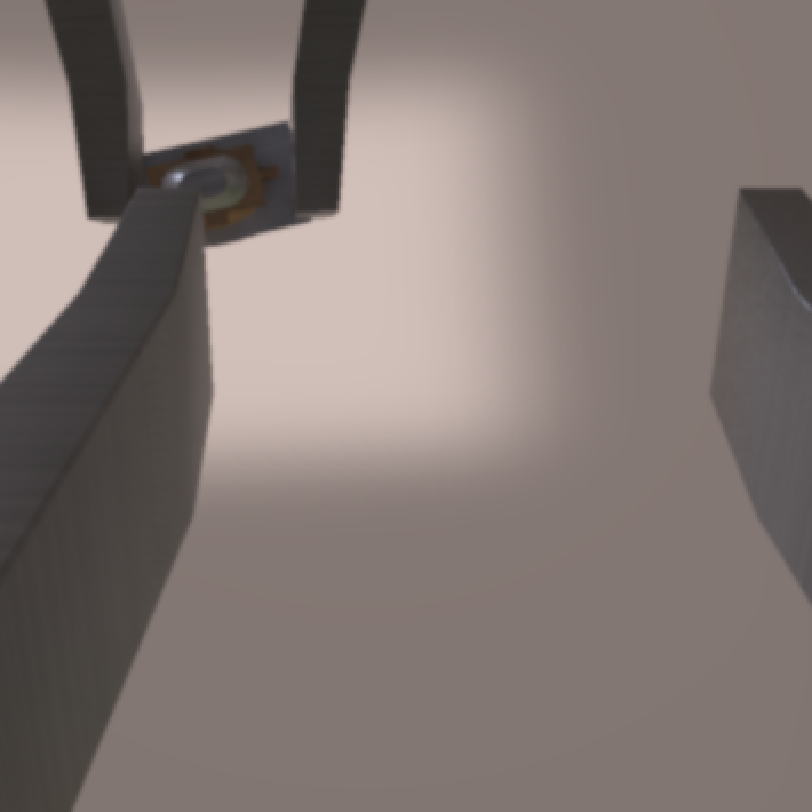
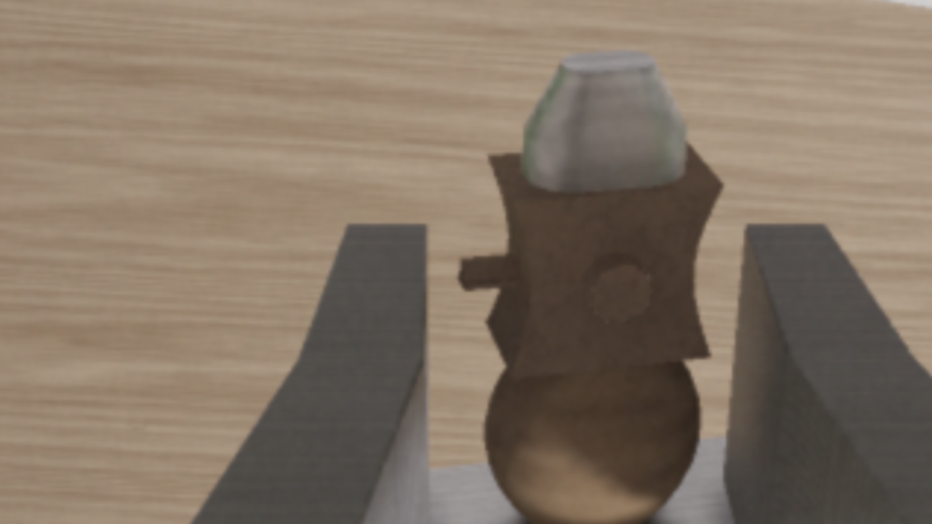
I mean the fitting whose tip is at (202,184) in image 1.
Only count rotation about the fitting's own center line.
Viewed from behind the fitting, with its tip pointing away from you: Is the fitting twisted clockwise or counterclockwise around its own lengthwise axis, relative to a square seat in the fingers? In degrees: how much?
clockwise, 11.5 degrees
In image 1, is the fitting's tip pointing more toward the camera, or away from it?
toward
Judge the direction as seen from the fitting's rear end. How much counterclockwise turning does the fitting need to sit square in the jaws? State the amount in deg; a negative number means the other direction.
11.5
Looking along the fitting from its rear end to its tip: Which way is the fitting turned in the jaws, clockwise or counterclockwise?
clockwise
